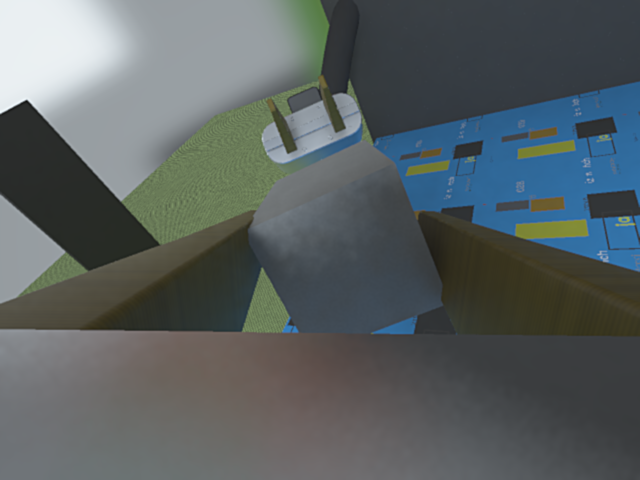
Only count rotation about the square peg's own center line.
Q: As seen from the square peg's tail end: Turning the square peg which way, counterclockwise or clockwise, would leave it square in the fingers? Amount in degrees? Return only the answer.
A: clockwise, 25°
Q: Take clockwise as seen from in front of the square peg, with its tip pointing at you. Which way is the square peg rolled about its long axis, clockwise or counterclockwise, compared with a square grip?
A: clockwise
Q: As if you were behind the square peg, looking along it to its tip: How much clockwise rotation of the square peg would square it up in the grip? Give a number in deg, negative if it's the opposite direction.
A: 25
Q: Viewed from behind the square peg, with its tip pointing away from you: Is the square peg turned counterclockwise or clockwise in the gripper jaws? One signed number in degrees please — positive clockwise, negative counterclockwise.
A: -25
